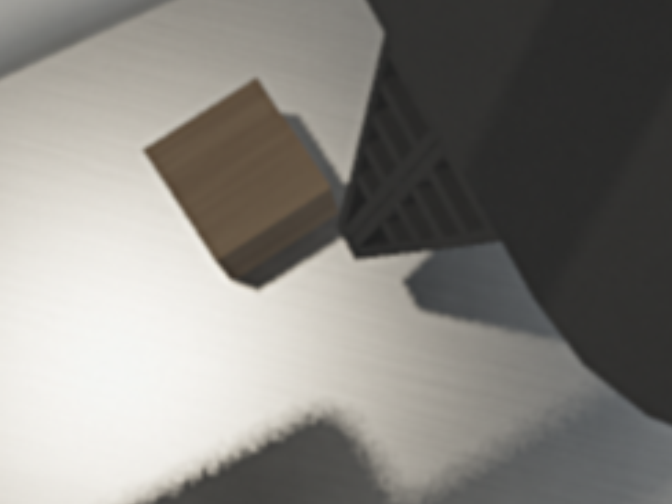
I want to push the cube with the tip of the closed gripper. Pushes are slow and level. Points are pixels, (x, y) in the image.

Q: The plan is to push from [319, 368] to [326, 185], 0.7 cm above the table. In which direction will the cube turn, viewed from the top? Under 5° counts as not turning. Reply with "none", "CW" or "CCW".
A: CCW
